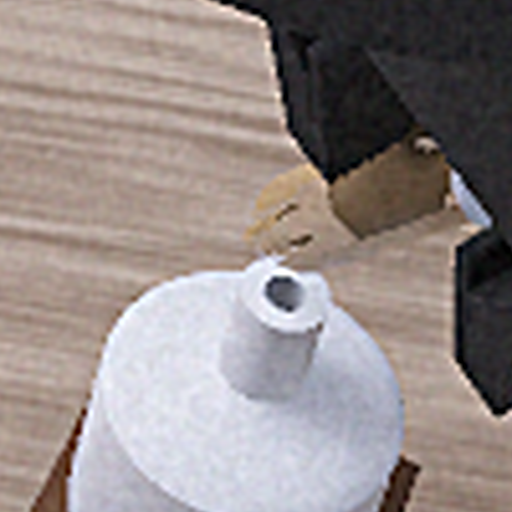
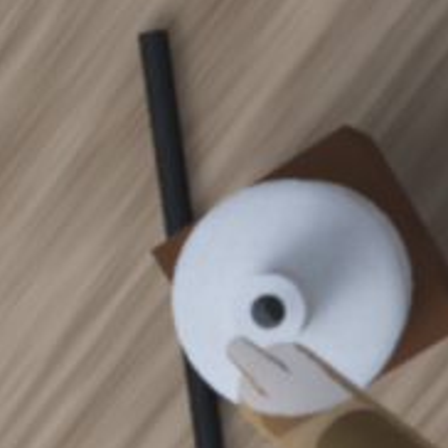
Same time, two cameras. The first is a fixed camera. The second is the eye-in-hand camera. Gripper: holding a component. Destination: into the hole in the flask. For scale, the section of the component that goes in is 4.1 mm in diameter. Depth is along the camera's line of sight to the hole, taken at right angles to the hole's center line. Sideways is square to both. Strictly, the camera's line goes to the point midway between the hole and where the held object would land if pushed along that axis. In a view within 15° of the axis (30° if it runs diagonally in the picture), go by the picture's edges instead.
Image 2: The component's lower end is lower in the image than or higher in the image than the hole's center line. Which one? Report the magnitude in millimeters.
lower, 3.7 mm
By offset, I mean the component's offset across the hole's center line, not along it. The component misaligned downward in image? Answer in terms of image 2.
Yes
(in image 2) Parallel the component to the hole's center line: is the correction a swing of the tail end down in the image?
no
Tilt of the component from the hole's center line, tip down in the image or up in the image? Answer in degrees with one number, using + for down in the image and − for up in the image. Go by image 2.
-9
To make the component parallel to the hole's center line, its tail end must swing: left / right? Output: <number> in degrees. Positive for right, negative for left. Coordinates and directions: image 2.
-26
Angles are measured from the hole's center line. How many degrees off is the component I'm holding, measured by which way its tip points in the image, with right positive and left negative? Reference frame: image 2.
-26°
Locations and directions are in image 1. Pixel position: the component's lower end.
[259, 239]
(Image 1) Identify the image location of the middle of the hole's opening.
[285, 293]
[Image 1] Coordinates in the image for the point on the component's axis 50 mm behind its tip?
[413, 181]
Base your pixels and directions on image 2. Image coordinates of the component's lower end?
[238, 349]
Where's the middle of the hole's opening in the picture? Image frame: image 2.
[267, 311]
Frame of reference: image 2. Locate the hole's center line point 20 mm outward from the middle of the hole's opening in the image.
[244, 326]
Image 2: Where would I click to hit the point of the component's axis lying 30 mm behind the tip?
[326, 426]
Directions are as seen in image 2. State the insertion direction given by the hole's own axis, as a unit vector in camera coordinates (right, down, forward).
[0.18, -0.20, 0.96]
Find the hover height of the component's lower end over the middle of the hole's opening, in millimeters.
9.6 mm
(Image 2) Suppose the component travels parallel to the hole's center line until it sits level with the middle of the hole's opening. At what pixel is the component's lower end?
[250, 341]
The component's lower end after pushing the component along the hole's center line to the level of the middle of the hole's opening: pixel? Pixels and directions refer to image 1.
[243, 290]
